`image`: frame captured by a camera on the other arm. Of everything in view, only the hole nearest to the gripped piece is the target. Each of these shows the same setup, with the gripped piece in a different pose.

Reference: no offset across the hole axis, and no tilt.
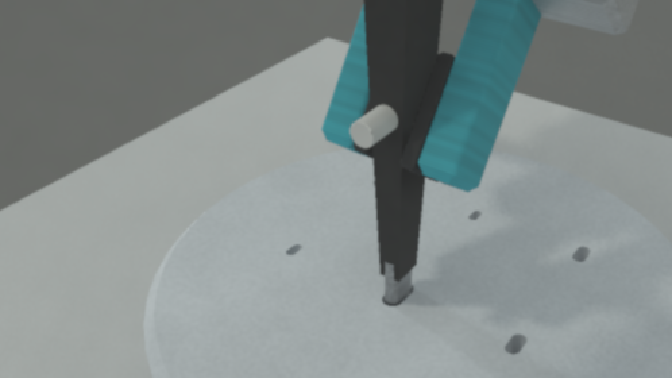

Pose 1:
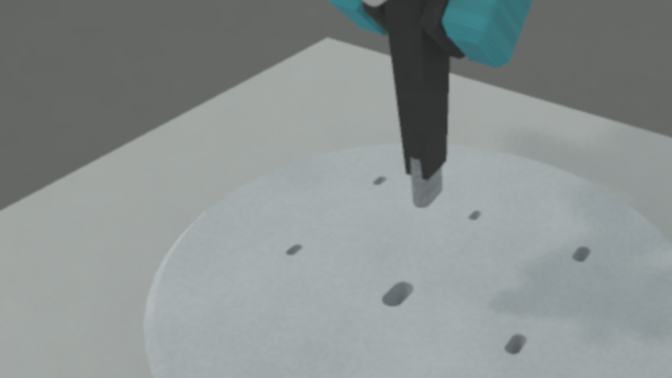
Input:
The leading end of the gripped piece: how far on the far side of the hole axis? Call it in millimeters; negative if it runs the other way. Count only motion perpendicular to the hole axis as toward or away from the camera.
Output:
-2.3
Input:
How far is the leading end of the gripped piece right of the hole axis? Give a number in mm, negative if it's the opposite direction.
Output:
3.8

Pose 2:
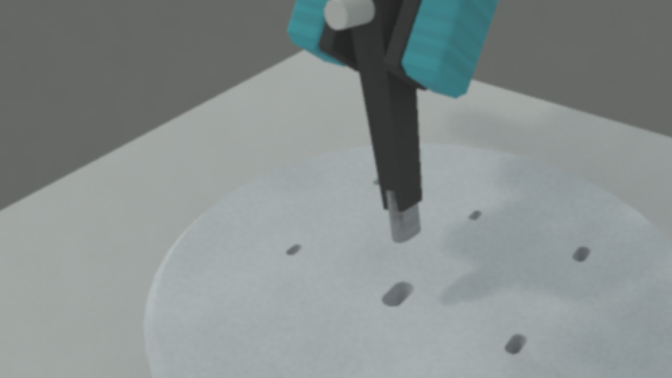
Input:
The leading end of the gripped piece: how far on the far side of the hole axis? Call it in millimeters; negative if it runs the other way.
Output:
-0.7
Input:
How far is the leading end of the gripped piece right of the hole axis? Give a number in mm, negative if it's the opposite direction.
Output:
1.1

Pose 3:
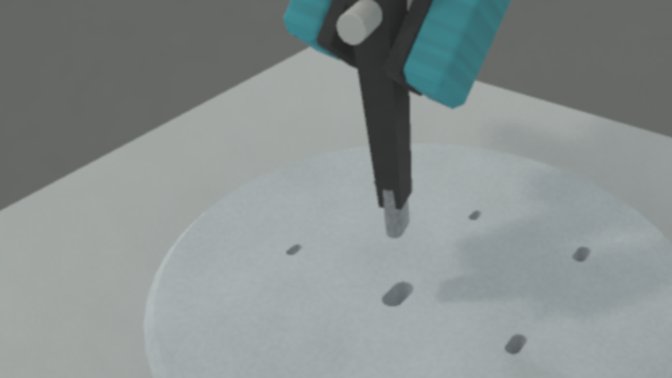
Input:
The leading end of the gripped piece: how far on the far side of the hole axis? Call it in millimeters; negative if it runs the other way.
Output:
0.1
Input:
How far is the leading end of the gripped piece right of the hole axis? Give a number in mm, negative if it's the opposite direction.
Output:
-0.2

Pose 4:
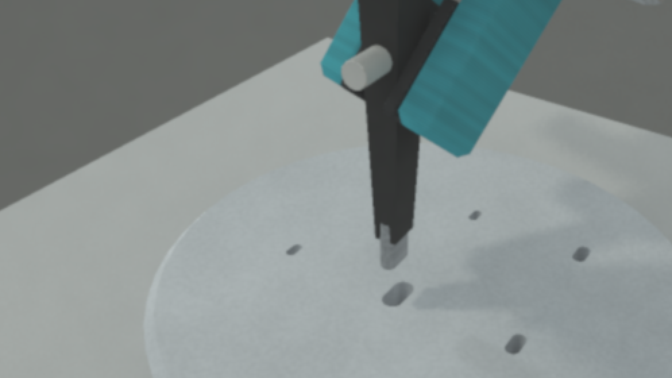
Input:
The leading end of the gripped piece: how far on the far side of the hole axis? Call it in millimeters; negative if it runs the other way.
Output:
-1.4
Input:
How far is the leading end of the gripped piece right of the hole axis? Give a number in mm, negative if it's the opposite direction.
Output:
-0.7

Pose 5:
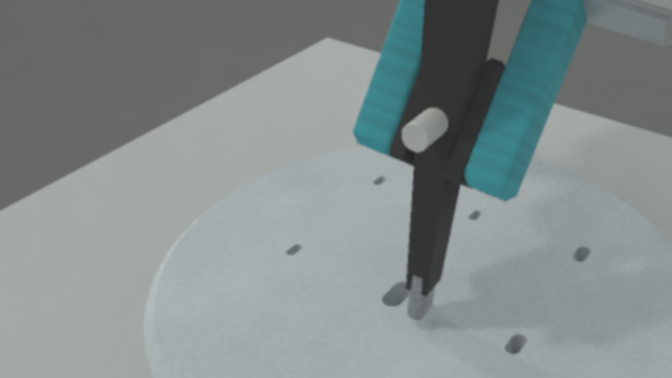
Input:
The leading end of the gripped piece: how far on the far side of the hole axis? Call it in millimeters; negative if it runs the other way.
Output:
-5.4
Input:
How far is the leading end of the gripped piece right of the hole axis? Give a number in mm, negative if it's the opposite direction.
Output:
3.4

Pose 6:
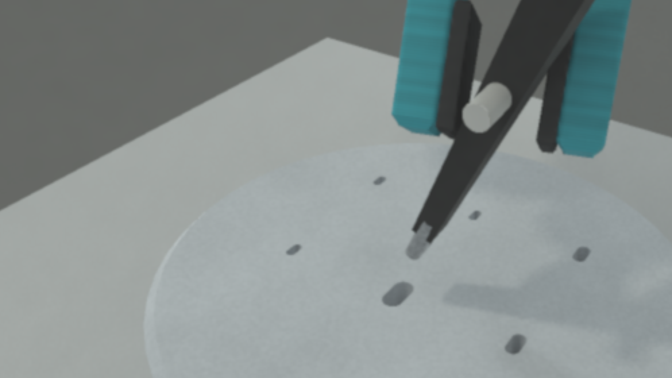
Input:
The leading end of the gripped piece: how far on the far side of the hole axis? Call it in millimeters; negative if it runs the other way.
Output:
-0.1
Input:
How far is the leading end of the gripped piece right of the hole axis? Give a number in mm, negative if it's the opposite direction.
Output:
2.8

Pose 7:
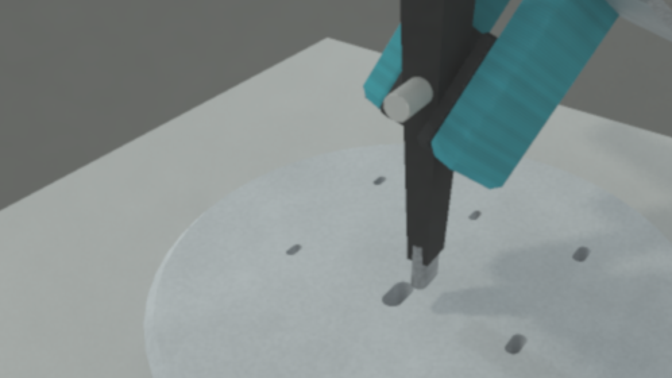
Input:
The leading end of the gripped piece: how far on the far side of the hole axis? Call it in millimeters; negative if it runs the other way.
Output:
-2.1
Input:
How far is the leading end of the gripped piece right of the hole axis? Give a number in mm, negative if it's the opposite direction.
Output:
4.0
